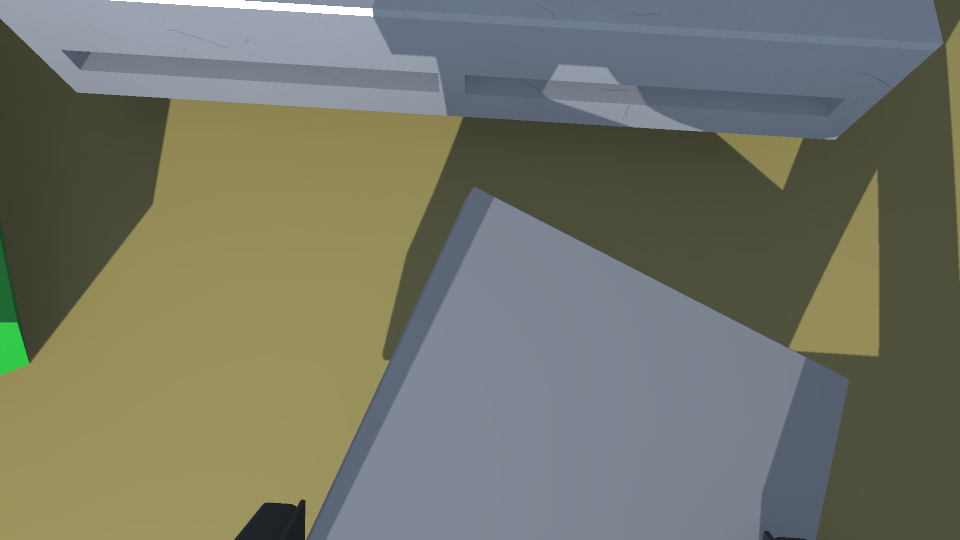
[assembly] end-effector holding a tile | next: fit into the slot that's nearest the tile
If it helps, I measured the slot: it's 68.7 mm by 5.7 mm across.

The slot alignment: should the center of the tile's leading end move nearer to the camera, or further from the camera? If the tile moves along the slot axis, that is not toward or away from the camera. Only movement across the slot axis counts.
further

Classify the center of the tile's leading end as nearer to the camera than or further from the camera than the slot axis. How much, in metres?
nearer, 0.0040 m

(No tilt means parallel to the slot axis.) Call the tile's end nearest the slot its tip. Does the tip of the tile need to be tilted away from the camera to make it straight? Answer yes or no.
no

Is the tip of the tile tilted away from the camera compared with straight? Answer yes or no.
yes

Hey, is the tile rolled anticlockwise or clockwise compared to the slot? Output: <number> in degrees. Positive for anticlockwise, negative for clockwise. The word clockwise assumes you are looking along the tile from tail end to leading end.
-15

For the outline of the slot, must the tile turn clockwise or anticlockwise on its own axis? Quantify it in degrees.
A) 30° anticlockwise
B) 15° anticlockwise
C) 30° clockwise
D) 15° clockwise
B

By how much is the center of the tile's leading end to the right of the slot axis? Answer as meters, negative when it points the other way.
0.0007

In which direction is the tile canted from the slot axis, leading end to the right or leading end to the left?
right
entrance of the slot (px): [650, 96]
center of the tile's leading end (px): [662, 289]
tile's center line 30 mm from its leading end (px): [601, 476]
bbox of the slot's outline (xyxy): [464, 74, 846, 116]
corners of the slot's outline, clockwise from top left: [464, 74], [846, 98], [827, 116], [464, 94]
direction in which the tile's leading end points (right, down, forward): [0.39, -0.87, 0.30]

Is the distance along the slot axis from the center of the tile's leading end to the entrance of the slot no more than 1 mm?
no
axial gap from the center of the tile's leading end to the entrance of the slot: 0.0387 m
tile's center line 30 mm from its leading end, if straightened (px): [671, 493]
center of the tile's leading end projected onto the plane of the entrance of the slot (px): [653, 82]
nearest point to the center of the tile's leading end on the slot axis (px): [658, 297]
